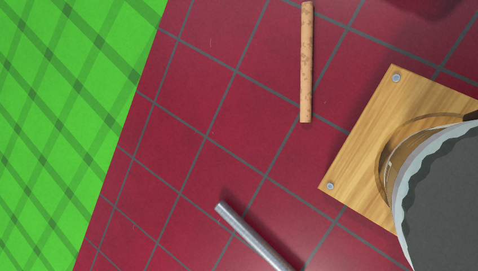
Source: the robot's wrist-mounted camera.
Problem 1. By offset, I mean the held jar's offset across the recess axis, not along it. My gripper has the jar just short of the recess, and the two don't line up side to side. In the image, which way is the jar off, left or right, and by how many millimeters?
Left, 1.5 mm
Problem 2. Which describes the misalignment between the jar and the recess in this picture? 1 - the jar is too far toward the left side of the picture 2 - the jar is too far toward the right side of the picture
1
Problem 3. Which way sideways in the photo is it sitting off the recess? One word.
left
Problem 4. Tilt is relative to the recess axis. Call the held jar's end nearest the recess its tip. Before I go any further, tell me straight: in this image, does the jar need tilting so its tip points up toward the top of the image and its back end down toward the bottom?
Yes
